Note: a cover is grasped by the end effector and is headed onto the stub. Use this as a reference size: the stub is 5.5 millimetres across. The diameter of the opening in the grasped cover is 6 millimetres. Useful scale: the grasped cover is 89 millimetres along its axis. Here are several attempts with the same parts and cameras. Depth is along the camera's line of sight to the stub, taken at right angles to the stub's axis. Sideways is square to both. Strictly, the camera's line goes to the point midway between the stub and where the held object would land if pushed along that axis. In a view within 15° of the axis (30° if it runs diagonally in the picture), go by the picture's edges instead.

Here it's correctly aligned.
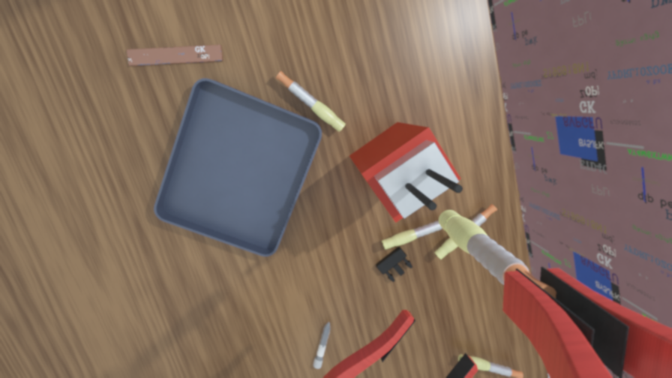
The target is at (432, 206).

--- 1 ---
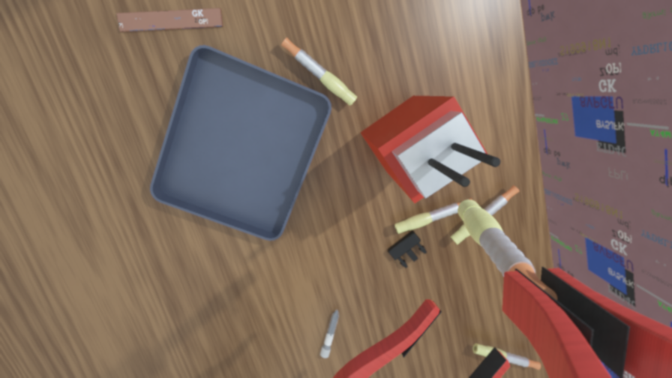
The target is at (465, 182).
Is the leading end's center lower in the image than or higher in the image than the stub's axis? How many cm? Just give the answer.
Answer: Lower, 1.50 cm

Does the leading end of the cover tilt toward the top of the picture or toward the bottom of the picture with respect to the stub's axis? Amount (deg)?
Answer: Up, 2°

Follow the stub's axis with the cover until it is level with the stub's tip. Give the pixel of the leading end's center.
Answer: (467, 208)

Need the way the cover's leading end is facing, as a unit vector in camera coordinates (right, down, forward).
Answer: [0.06, -0.29, 0.96]

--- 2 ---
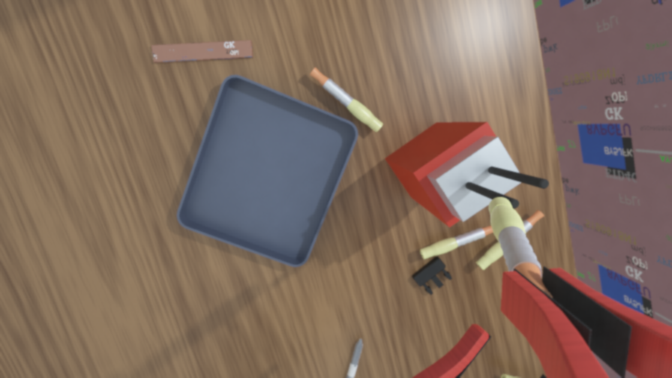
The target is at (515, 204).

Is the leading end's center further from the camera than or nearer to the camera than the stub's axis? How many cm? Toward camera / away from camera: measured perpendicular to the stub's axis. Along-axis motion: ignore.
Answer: Nearer, 0.87 cm

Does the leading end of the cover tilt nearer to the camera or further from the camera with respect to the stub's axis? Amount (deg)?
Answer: Further, 14°

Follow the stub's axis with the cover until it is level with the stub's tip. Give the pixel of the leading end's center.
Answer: (497, 206)

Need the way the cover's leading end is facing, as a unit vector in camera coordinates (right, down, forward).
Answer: [0.26, -0.30, 0.92]

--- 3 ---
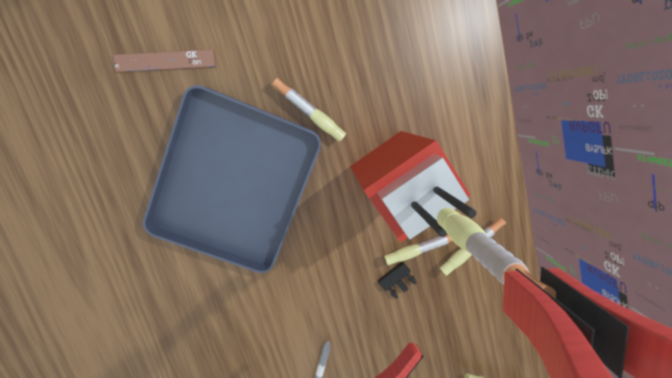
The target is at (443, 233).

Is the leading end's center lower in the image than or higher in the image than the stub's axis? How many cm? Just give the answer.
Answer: Higher, 1.01 cm

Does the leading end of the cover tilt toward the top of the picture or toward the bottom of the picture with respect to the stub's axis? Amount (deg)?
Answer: Up, 1°

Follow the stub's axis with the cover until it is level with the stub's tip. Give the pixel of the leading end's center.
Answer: (445, 216)

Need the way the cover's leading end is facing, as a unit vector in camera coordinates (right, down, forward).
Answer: [-0.07, -0.23, 0.97]
